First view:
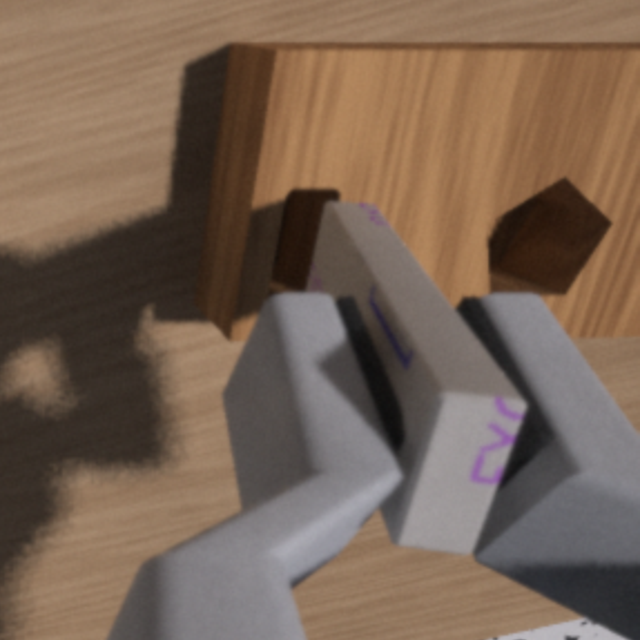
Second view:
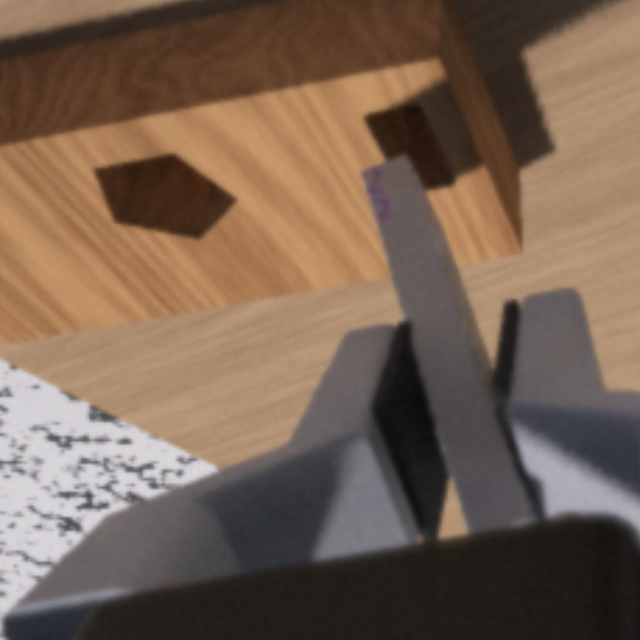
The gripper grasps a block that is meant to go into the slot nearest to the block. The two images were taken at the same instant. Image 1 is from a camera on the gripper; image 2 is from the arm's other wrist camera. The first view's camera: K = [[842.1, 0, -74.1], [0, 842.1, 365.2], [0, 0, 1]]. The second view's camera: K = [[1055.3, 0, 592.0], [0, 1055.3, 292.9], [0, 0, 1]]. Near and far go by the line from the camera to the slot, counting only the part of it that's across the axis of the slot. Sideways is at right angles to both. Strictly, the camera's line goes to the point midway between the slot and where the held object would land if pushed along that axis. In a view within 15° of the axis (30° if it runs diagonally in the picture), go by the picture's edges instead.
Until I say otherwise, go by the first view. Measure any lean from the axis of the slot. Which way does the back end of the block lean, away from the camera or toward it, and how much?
Toward the camera, 13 degrees.
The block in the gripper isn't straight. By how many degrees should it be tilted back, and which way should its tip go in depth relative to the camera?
13°, tip toward the camera
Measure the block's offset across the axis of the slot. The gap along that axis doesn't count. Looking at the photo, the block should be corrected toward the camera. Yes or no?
Yes
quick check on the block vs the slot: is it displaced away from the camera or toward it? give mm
away from the camera, 0.8 mm
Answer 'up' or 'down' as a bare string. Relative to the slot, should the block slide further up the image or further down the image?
down
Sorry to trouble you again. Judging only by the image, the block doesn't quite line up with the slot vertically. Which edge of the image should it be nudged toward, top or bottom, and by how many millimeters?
Bottom, 1.6 mm
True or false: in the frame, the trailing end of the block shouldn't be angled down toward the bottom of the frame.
True
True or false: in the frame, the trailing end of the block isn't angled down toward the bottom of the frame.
False
